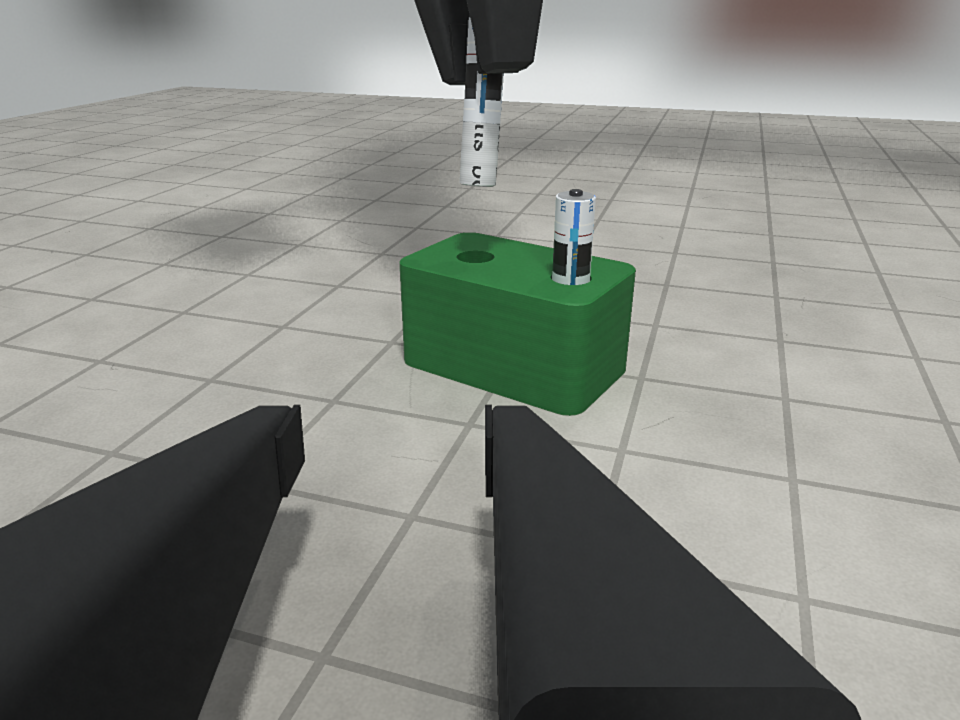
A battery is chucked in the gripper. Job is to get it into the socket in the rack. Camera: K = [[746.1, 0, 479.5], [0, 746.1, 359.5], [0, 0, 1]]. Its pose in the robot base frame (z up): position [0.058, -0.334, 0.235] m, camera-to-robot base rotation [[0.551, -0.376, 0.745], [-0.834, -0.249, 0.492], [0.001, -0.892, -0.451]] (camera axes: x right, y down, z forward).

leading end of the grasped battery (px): (477, 185)
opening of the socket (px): (475, 256)
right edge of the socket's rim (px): (494, 256)
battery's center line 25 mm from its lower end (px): (483, 92)
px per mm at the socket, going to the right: 3.3
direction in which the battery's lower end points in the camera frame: [-0.07, 0.95, 0.30]
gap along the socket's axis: 21.4 mm
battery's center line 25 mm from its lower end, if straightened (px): (477, 93)
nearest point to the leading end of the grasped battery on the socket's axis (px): (475, 185)
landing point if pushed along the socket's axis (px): (477, 256)

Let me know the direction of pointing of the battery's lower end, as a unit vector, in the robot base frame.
[-0.17, -0.04, -0.98]

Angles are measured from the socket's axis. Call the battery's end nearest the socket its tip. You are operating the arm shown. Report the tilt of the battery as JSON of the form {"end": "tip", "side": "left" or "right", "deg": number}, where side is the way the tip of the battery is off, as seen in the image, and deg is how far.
{"end": "tip", "side": "left", "deg": 3.8}

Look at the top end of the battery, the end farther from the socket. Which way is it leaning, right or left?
Right

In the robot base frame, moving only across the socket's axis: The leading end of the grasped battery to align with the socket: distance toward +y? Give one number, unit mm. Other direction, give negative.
0.3

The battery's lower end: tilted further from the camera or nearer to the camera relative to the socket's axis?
nearer

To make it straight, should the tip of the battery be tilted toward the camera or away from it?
The tip should be tilted 9.6° away from the camera.

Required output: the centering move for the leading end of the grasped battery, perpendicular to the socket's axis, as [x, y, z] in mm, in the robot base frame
[-0.6, 0.3, 0.0]
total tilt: 10.3°
